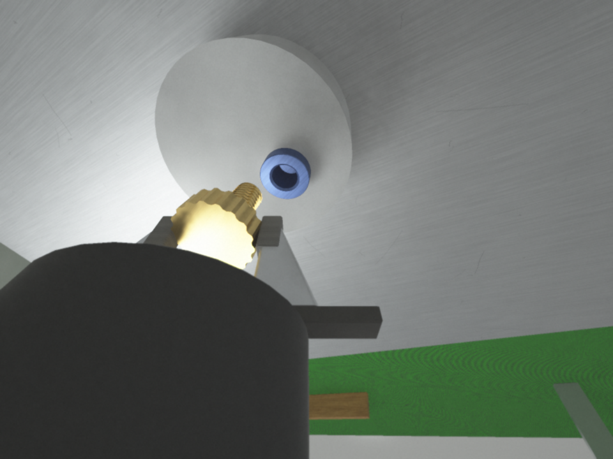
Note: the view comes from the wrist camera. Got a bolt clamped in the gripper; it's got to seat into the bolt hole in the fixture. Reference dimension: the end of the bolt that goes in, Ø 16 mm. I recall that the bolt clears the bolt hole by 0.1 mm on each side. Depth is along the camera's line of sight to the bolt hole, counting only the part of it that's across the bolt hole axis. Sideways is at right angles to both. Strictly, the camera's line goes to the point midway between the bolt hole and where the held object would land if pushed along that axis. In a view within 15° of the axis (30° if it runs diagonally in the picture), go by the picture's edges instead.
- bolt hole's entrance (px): [284, 178]
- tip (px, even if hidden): [249, 194]
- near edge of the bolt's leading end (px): [253, 184]
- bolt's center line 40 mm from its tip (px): [217, 233]
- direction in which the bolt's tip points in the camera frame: [0.18, -0.56, 0.81]
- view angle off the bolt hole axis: 30°
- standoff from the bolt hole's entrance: 17.5 mm
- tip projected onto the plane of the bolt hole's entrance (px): [257, 179]

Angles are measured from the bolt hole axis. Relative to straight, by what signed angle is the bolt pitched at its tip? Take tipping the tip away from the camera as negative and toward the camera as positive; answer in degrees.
-2°

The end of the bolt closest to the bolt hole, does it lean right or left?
It leans right.

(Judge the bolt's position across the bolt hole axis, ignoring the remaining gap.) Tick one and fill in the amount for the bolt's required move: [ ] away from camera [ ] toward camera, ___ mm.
Toward camera, 9.9 mm
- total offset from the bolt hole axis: 17.6 mm
